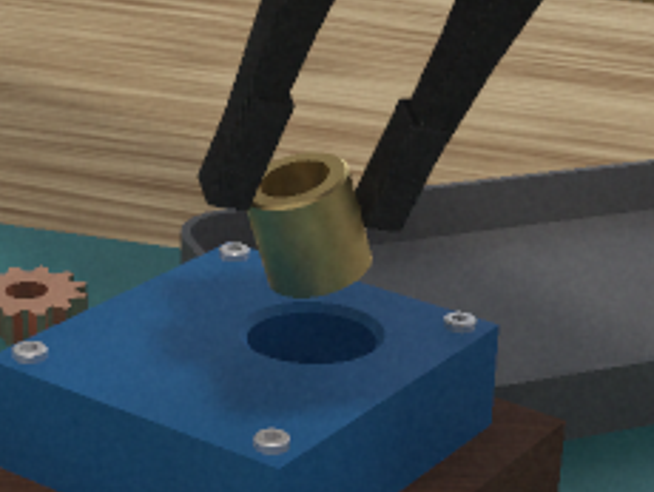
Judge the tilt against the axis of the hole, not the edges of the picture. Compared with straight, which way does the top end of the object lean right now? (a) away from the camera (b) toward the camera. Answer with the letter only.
b

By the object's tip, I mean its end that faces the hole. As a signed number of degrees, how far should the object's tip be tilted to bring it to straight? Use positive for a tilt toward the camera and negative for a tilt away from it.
+8°

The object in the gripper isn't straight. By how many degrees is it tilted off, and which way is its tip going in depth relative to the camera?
8°, tip away from the camera

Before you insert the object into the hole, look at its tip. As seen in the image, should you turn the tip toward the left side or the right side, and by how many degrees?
The left side, 15 degrees

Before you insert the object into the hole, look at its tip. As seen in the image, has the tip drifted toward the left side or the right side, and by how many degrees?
The right side, 15 degrees

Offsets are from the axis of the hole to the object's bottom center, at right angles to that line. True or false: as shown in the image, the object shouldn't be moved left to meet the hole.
False

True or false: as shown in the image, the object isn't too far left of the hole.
True
